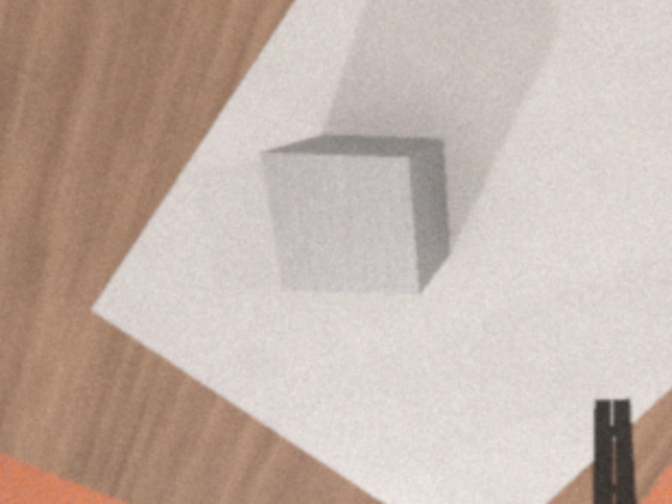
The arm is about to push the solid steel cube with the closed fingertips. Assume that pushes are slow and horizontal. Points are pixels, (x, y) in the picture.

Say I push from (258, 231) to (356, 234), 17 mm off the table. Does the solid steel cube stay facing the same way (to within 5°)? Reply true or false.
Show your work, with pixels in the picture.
In the picture, it goes mostly right.
The center of mass is at (367, 210). Projected to the push's height, it's at (375, 205).
The push's line passes below the center of mass.
Pushing right, below the center of mass, turns it counterclockwise.
Answer: false
